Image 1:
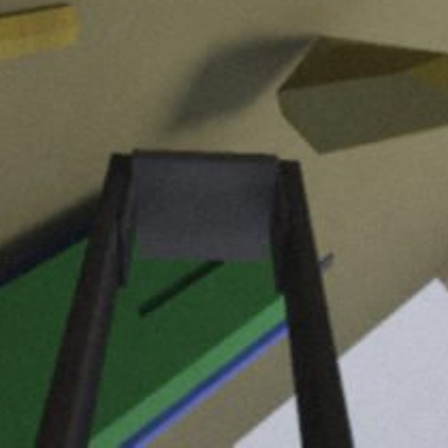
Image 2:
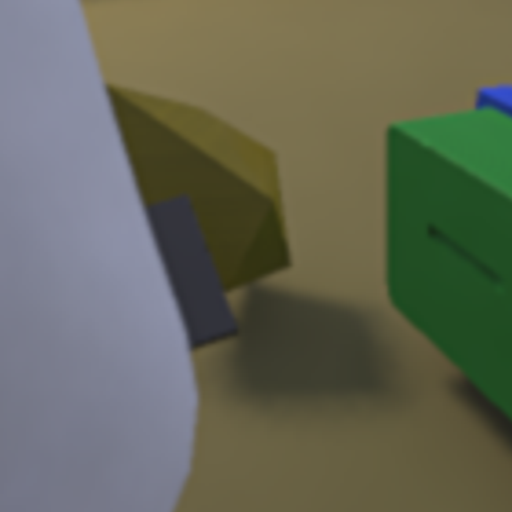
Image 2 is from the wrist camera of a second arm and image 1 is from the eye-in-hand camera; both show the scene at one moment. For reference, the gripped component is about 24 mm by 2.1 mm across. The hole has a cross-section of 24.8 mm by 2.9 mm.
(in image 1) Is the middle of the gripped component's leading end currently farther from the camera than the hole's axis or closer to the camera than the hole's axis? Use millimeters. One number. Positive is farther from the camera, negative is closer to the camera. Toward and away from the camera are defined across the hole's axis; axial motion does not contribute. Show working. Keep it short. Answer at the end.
Image 1: leading end at [202, 254], hole at [181, 284]
Image 2: leading end at [211, 262], hole at [463, 256]
Let g be the gap along the axis, d the offset away from image 1's camera, and s the offset to the right in image 1
s ≈ 4.8 mm
In image 1 it looks 4.6 mm out along the axis: 0.31 g + 0.95 d - 0.04 s = 4.6
In image 2 it looks 35.5 mm out along the axis: 0.88 g + 0.42 d + 0.23 s = 35.5
Solving: g = 43.4 mm, d = -9.1 mm
Answer: -9.1

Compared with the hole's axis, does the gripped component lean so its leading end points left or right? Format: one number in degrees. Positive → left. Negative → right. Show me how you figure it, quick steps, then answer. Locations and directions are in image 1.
Leading end at [202, 254]
30 mm back along its center line: [204, 163]
If it were straight, that would be at [204, 180]
The difference has a component of 0.3 px right
At about 6.08 px/mm, that's 0.3 / 6.08 = 0.0 mm
Its rear end leans asin(0.0 / 30) = 0° that way
Answer: 0

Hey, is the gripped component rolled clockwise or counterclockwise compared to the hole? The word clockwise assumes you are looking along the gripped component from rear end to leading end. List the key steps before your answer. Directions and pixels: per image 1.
Across its leading end, its midline runs from [141, 252] to [264, 257]
Matched to the hole, that would run from [148, 289] to [252, 223]
So it's rolled about 34° clockwise
Answer: clockwise

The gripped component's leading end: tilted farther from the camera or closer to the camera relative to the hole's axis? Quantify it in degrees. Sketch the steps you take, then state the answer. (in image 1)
If it were straight, the gripped component would be seen about 21° from end-on
It's seen about 26° from end-on
Its rear end leans 26 - 21 = 5° farther from the camera, so its leading end points closer to the camera
Answer: closer, 5°
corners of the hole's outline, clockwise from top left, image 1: [136, 307], [219, 252], [225, 262], [141, 318]
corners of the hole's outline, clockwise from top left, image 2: [427, 221], [503, 279], [502, 295], [427, 236]
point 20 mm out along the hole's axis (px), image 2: [356, 283]
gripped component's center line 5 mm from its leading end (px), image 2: [179, 272]
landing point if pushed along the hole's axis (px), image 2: [466, 201]
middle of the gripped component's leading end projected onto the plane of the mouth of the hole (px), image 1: [201, 325]

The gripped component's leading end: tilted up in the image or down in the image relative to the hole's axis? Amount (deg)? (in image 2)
up, 3°

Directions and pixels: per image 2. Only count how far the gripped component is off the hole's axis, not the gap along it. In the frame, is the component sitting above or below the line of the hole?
Above

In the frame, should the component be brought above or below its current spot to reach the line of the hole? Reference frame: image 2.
Below
